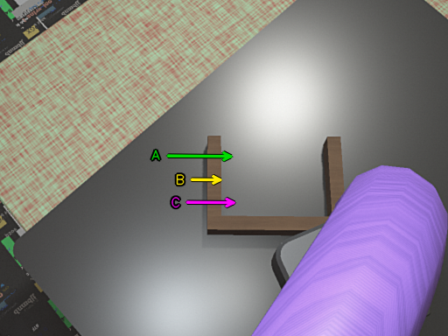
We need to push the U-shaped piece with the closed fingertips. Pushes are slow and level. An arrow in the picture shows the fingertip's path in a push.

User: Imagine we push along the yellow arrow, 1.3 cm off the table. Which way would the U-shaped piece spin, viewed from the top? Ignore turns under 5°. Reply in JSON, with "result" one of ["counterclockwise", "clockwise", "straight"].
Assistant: {"result": "straight"}
